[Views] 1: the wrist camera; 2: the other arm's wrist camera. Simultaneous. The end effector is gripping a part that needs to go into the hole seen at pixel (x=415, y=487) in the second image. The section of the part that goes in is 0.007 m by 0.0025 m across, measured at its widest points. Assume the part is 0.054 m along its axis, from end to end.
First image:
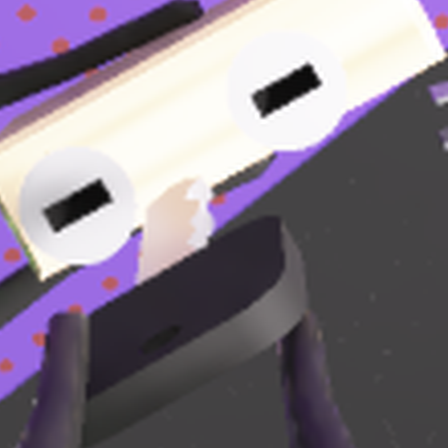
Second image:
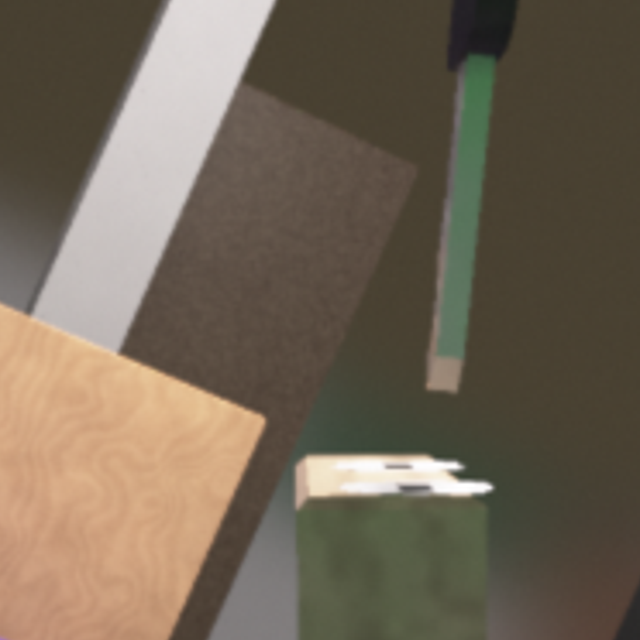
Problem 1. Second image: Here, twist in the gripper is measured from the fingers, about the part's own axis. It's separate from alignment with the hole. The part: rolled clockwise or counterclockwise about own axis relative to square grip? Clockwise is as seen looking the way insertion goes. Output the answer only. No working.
Counterclockwise
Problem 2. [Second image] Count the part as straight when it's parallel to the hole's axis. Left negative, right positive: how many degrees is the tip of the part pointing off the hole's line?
-6°
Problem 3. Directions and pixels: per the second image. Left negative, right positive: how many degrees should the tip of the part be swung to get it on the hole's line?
6°
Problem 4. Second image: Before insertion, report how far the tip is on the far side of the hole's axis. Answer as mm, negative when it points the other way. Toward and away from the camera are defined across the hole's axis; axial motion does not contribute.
12
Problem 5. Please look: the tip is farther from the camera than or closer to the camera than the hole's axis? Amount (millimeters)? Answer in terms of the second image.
12 mm farther
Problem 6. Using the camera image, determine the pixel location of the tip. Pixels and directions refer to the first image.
(181, 193)
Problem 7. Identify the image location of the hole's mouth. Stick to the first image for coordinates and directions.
(77, 205)
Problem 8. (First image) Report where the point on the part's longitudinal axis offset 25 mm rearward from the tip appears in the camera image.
(177, 266)
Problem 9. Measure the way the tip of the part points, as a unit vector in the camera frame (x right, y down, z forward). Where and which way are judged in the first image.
[0.02, -0.19, 0.98]
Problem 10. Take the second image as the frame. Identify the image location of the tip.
(441, 390)
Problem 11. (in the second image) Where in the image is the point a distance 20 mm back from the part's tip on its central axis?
(465, 173)
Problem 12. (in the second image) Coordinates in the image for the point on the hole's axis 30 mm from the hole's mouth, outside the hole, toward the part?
(415, 133)
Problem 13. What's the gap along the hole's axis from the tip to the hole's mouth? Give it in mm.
8 mm
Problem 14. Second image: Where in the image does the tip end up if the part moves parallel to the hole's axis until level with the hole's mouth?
(441, 477)
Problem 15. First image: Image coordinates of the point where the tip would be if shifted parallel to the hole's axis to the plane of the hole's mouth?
(187, 179)
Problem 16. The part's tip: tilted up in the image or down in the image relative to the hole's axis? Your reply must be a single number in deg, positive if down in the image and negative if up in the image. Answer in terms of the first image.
-5
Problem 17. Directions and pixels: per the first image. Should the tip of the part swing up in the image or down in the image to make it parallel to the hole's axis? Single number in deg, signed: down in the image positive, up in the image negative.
5
